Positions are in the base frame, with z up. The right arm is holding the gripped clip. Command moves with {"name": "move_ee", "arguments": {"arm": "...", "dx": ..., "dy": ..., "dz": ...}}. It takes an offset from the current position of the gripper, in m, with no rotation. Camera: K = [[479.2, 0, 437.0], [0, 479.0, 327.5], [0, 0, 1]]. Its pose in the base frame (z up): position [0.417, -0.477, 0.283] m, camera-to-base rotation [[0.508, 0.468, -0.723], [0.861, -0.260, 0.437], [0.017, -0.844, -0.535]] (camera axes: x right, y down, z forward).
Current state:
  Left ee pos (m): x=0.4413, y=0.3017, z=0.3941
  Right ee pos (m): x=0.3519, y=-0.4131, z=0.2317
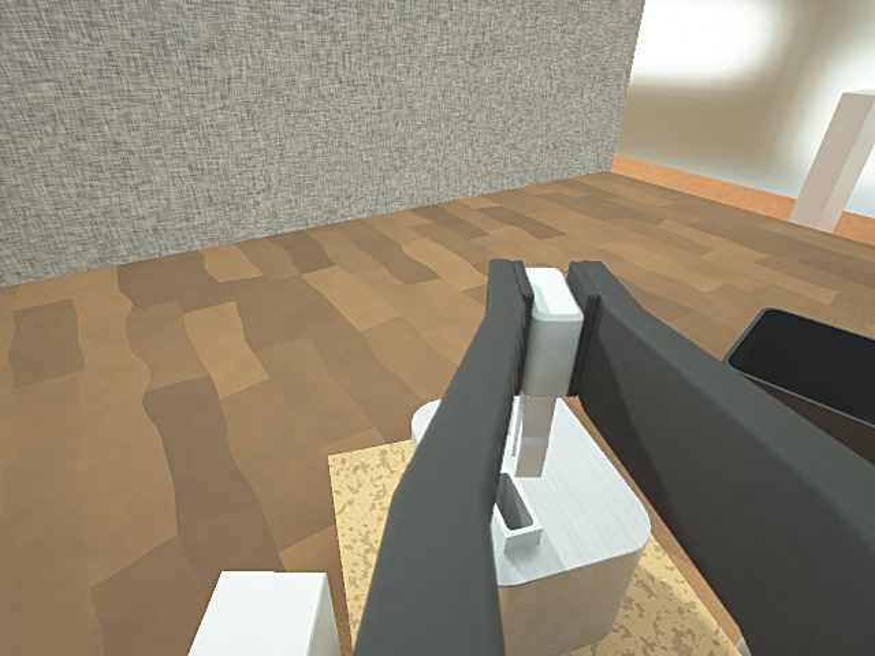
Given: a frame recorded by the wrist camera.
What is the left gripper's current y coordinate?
0.3017 m
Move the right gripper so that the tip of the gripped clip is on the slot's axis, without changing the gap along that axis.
{"name": "move_ee", "arguments": {"arm": "right", "dx": -0.0019, "dy": -0.0007, "dz": 0.0000}}
